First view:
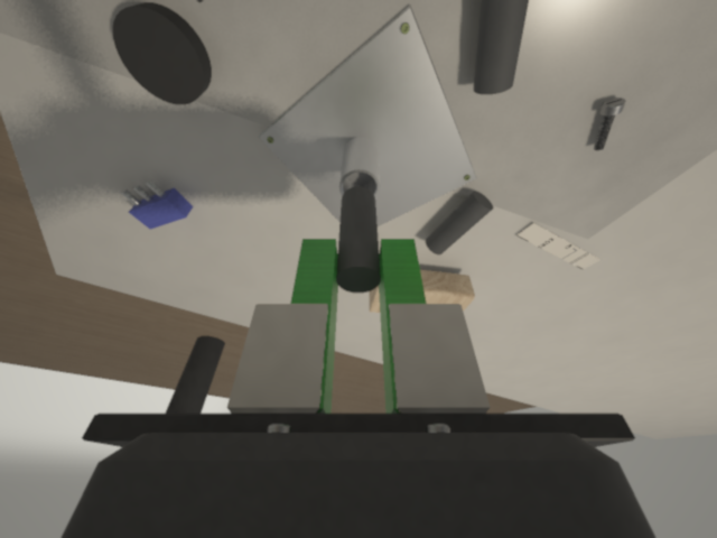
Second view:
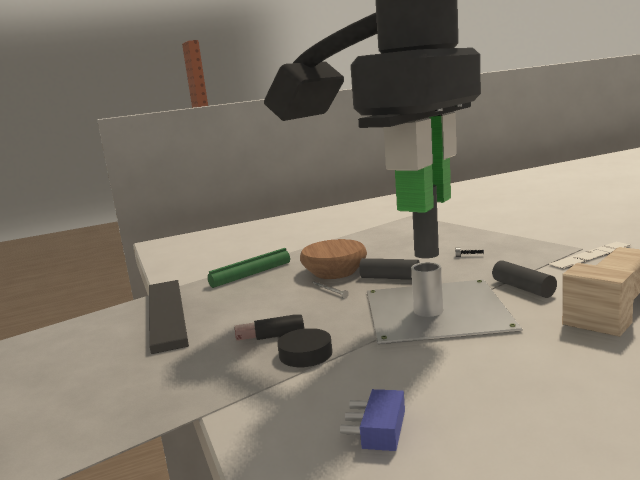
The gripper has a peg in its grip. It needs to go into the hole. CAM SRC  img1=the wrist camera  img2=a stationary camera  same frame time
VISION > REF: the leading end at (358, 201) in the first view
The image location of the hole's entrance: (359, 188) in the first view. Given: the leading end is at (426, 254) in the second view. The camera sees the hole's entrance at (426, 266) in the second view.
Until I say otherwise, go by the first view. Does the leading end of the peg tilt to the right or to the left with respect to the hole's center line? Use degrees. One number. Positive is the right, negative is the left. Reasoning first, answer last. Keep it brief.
Leading end at (358, 201)
50 mm back along its center line: (358, 276)
If it were straight, that would be at (356, 276)
The difference has a component of 2.5 px to the right
At about 2.44 px/mm, that's 2.5 / 2.44 = 1.0 mm
Its back end leans asin(1.0 / 50) = 1° that way, so its leading end points to the left
=> -1
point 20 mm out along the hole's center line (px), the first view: (358, 211)
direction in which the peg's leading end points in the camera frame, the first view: [0.00, -0.78, 0.63]
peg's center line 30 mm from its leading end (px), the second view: (425, 216)
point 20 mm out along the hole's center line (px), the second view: (424, 241)
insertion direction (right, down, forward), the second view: [0.10, 0.96, 0.28]
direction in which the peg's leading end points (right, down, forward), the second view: [0.09, 0.96, 0.26]
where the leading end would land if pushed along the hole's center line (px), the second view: (427, 267)
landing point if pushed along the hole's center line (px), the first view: (358, 190)
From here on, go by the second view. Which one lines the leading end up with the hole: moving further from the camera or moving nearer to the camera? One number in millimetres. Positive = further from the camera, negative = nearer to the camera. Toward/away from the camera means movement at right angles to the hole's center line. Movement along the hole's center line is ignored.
0.9
